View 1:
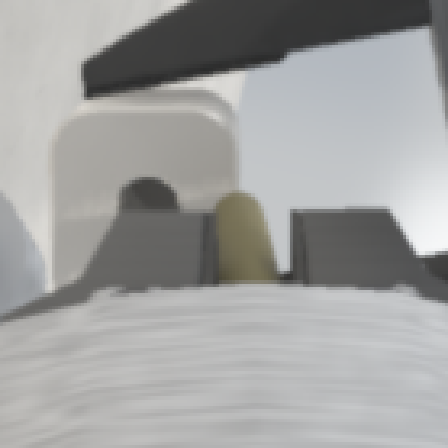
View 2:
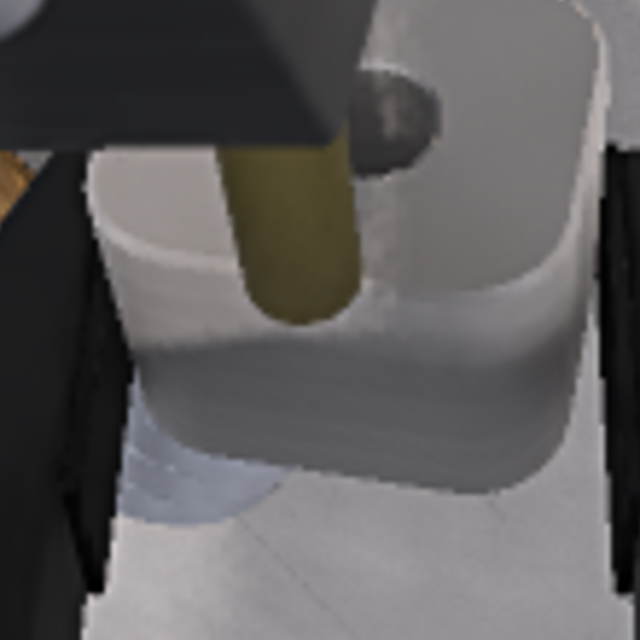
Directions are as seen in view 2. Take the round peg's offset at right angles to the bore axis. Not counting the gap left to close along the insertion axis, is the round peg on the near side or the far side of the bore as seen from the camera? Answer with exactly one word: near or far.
near

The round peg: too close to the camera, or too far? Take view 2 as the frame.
Too close

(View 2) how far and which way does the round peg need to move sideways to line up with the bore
4.5 mm right
